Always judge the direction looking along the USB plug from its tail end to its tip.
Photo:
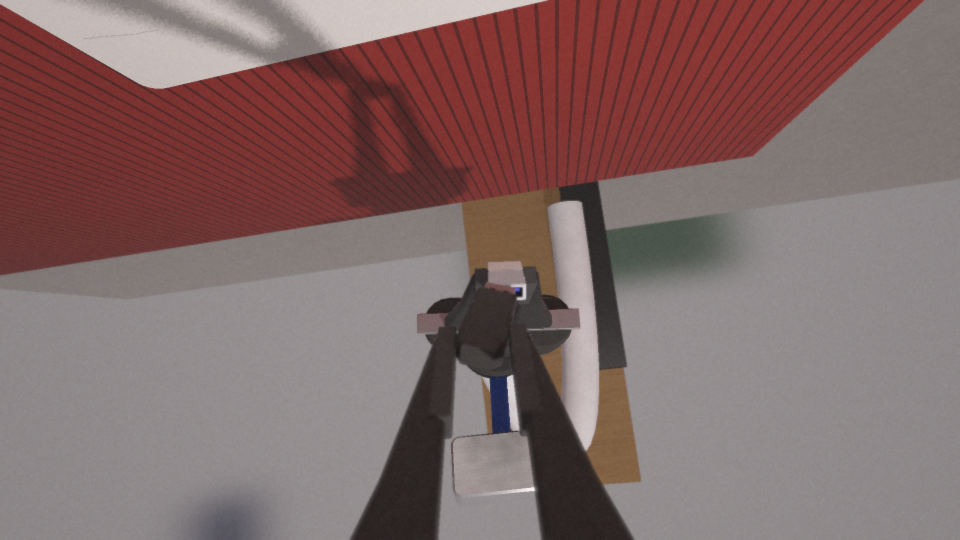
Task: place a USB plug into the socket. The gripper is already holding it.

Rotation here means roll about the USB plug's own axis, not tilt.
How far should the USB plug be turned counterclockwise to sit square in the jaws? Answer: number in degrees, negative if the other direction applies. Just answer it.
10.6
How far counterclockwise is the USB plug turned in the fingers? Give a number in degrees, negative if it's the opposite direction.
-10.6
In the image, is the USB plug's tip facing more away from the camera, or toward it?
away
